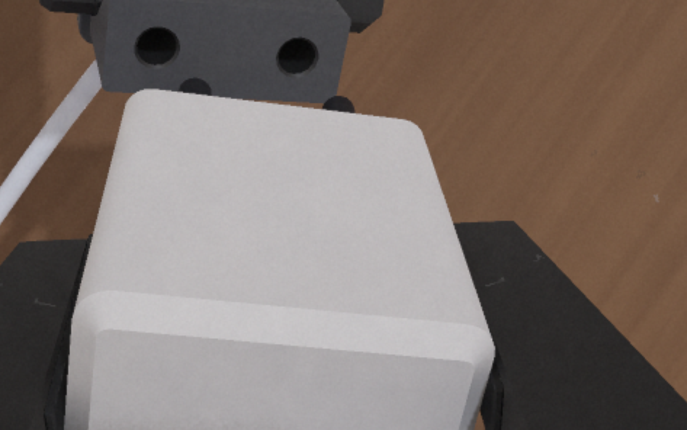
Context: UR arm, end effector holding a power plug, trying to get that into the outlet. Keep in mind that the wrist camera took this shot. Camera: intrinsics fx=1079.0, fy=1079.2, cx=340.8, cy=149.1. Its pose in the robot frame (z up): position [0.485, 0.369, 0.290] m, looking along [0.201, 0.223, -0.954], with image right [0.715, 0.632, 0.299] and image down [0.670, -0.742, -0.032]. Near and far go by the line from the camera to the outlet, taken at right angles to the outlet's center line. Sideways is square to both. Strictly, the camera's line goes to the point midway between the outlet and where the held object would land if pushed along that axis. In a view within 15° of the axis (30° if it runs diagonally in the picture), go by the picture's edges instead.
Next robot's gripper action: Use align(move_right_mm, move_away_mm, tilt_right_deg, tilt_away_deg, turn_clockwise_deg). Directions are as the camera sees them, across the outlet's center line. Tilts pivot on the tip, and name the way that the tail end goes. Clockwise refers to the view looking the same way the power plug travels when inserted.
align(-1.7, -6.5, 10, 7, 1)

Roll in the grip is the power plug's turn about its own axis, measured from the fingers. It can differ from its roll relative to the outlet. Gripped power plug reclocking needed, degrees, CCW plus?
+10°

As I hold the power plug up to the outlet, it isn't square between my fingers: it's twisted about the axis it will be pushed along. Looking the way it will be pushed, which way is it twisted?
Clockwise

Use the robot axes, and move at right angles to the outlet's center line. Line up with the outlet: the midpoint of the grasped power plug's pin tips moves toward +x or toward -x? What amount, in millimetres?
-x, 6 mm

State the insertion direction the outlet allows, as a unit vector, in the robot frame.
[-0.34, 0.36, -0.87]

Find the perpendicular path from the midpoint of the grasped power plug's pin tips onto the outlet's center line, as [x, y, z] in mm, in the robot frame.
[-6.3, -0.1, 2.4]
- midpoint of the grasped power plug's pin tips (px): (267, 100)
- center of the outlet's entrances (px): (228, 52)
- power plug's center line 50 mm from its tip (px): (276, 321)
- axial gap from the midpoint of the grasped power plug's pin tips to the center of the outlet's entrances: 5 mm
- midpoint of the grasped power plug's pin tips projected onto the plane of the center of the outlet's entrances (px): (259, 86)
